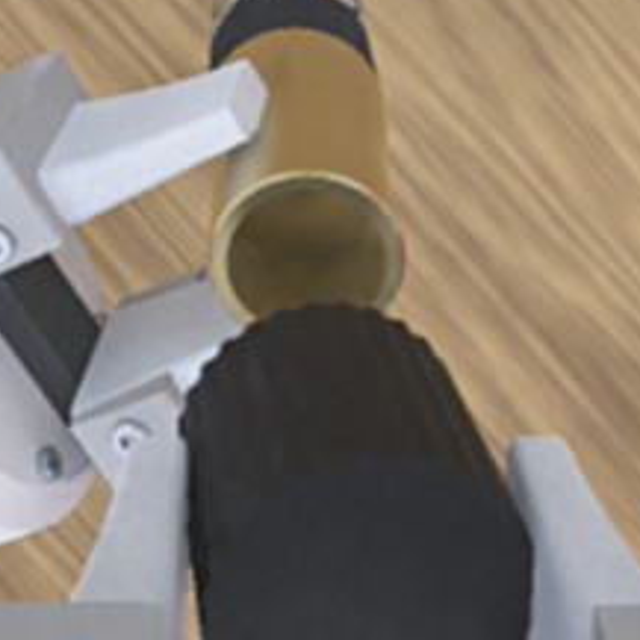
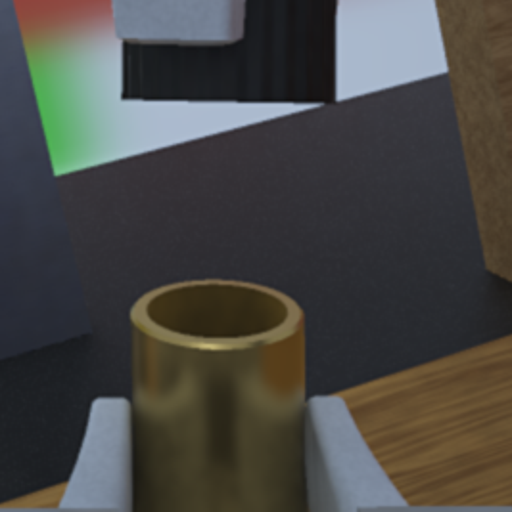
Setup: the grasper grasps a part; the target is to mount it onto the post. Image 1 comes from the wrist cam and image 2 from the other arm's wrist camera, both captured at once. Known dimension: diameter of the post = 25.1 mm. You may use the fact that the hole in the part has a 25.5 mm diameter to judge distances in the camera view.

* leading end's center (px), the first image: [318, 431]
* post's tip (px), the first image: [306, 262]
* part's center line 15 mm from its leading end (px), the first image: [348, 528]
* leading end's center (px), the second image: [227, 102]
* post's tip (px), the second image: [216, 309]
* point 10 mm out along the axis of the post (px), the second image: [215, 242]
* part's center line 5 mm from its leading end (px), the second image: [227, 66]
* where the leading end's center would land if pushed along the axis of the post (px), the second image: [229, 311]
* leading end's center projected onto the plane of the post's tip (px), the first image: [306, 277]
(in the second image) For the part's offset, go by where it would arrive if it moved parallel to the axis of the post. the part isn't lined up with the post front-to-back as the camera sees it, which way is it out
forward, toward the camera
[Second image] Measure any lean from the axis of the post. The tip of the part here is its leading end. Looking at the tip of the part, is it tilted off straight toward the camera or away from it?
Toward
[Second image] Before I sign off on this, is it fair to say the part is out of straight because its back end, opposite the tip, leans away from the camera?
Yes
